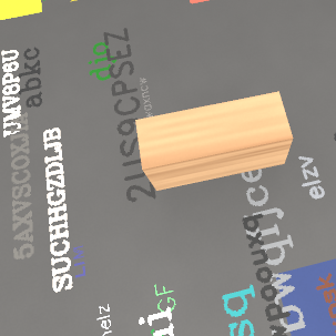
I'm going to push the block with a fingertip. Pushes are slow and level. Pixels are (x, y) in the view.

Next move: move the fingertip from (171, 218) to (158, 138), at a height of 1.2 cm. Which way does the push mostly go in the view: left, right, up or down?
up

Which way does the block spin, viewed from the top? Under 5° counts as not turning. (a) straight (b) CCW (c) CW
c
